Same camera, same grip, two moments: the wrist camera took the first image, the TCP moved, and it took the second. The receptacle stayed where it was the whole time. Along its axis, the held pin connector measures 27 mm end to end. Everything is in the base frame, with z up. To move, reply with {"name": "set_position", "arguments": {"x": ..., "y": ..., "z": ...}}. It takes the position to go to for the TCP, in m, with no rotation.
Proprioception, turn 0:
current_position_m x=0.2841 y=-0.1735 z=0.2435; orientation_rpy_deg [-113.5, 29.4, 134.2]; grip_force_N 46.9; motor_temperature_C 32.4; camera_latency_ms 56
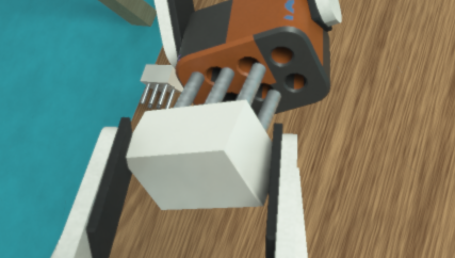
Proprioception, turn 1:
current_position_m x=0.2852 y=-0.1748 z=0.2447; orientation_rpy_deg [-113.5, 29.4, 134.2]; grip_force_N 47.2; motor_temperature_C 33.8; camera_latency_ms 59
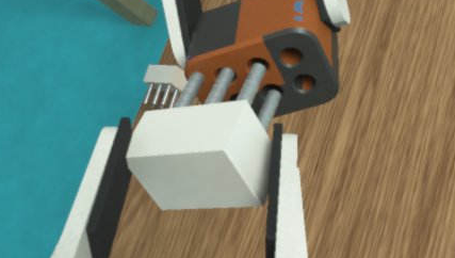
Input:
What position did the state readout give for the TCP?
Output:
x=0.2852 y=-0.1748 z=0.2447
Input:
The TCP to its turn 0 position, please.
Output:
{"name": "set_position", "arguments": {"x": 0.2841, "y": -0.1735, "z": 0.2435}}
